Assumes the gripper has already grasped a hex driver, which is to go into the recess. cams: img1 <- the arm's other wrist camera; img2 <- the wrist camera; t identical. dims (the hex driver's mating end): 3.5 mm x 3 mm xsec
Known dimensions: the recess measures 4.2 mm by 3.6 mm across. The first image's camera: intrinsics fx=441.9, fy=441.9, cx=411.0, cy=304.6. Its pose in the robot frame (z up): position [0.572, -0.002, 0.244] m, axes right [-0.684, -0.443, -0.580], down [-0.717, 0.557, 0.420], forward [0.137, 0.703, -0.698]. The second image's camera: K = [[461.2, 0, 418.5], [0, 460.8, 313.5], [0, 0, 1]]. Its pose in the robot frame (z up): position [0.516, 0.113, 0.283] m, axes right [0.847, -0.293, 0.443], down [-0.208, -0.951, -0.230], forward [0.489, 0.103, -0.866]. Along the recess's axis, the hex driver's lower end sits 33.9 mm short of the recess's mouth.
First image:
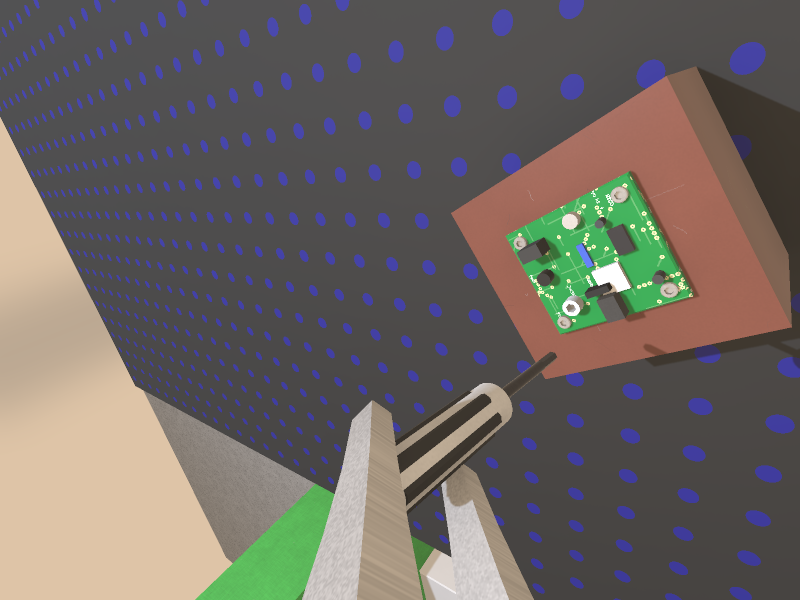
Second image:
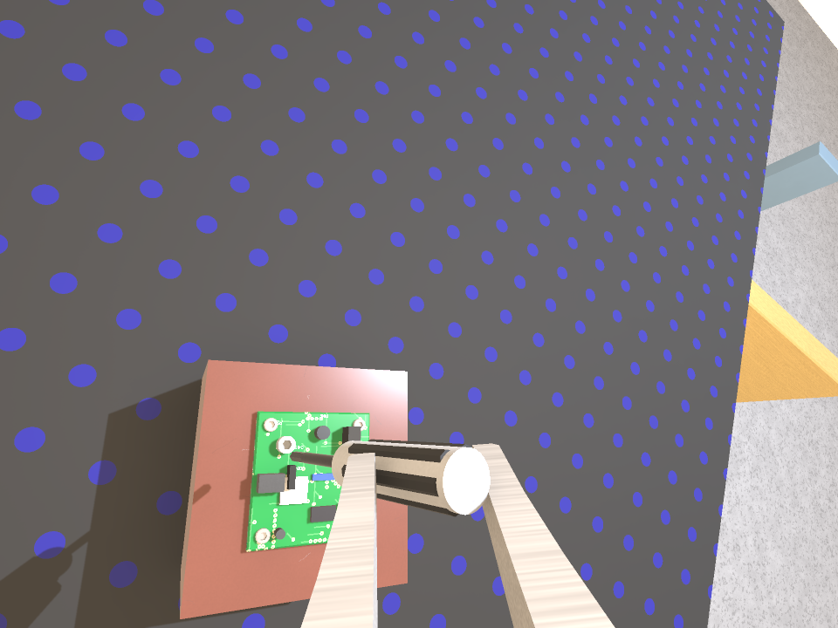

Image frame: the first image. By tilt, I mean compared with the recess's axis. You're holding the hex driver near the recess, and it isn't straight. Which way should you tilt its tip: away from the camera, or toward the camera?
toward
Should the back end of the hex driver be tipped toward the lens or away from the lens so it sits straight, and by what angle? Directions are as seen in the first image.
Away from the lens, 7°
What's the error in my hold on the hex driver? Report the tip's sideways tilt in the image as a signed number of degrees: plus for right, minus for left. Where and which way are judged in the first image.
8°
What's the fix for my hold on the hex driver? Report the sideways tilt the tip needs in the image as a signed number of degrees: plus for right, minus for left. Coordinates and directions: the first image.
-8°
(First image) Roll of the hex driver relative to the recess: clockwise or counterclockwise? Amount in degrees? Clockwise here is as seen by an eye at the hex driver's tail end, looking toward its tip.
Can't tell exactly from this view: somewhere between 3° clockwise and 26° counterclockwise. A closer look or another angle would help.
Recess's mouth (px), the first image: x=570, y=308
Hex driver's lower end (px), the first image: x=552, y=355
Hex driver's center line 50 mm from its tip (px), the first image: x=475, y=417
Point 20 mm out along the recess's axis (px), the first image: x=553, y=330
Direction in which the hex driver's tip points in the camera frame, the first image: [0.65, -0.25, 0.72]
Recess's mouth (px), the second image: x=287, y=444
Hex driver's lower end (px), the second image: x=294, y=456
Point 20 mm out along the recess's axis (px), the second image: x=297, y=445
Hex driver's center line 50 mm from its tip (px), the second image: x=369, y=466
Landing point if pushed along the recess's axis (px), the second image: x=276, y=453
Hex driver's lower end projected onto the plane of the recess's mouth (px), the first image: x=582, y=314
